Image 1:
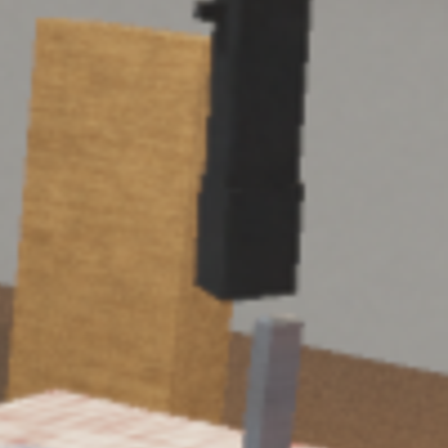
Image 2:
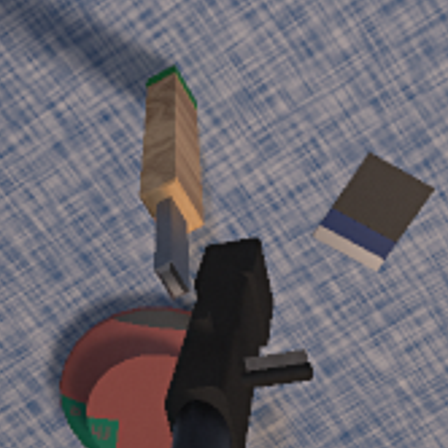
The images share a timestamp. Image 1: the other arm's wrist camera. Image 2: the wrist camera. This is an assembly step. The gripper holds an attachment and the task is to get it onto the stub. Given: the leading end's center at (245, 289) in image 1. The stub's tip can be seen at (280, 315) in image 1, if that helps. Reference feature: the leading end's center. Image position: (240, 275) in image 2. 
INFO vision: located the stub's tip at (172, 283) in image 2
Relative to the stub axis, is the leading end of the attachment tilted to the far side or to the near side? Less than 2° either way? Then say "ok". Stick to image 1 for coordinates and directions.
far side
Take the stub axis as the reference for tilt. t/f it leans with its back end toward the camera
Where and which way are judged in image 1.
true
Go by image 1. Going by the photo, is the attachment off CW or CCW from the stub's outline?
It's off 16° CW.
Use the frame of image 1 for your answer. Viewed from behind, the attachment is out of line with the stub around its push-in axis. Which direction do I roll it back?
Counterclockwise
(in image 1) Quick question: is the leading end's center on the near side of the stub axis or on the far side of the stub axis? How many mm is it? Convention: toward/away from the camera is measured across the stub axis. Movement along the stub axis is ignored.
far side, 10.3 mm
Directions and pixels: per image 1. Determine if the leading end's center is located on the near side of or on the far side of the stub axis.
far side
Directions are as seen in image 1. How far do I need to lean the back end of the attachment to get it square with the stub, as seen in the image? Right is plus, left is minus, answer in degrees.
2°
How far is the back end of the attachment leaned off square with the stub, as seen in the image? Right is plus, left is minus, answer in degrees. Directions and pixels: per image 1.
-2°
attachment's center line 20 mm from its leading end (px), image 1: (253, 157)
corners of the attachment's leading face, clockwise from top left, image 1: (191, 284), (267, 275), (298, 295), (221, 304)
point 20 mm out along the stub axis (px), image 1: (294, 174)
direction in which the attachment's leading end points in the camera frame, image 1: [-0.10, 0.94, 0.33]
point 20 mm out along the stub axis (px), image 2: (172, 339)
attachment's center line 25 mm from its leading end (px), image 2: (226, 334)
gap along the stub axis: 1.3 mm
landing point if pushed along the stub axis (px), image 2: (239, 271)
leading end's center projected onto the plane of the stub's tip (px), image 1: (244, 298)
